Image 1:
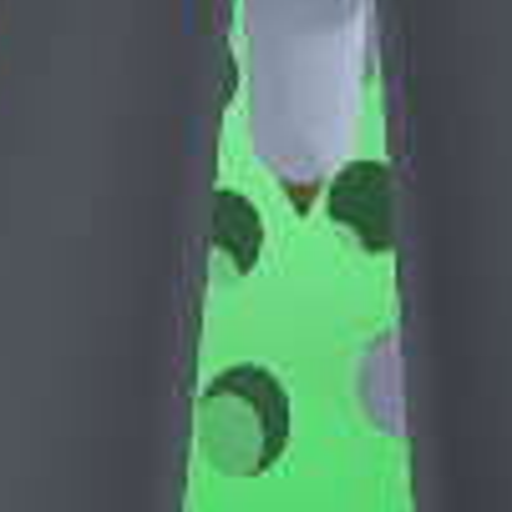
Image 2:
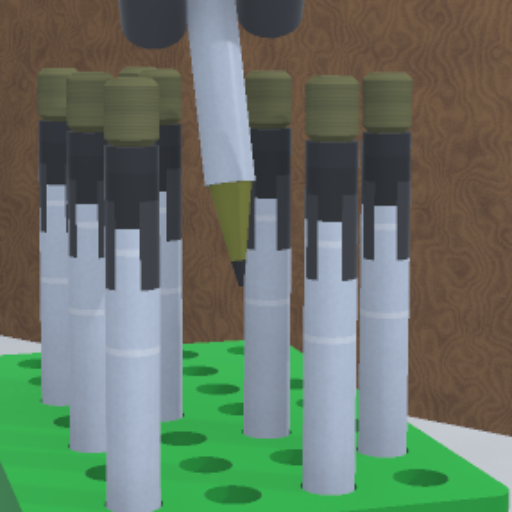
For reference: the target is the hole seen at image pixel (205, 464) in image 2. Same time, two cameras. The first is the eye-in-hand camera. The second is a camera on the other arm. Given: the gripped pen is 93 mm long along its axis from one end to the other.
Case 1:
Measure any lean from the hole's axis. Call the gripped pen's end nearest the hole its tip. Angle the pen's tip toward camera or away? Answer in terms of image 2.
away

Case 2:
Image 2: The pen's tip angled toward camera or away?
toward

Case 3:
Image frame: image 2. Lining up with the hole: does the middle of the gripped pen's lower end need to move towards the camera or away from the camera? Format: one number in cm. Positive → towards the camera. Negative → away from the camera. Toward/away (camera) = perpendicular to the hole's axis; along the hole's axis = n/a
-0.2

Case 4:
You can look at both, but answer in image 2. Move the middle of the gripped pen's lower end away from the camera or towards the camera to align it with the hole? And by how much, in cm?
Away, 0.2 cm

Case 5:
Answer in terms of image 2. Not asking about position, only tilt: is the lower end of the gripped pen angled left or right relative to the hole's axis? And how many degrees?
Right, 6°

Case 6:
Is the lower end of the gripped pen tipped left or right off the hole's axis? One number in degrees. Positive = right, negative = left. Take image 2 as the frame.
+6
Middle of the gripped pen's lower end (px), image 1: (302, 212)
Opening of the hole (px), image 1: (219, 236)
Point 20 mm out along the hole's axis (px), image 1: (231, 195)
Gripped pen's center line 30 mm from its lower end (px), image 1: (304, 30)
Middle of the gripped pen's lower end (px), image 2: (241, 286)
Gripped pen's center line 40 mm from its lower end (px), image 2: (213, 27)
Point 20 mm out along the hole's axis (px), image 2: (205, 338)
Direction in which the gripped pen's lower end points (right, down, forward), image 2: [0.11, 0.99, -0.07]
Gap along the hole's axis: 2.9 cm
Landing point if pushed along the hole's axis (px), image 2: (240, 469)
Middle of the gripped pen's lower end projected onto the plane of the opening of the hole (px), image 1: (272, 268)
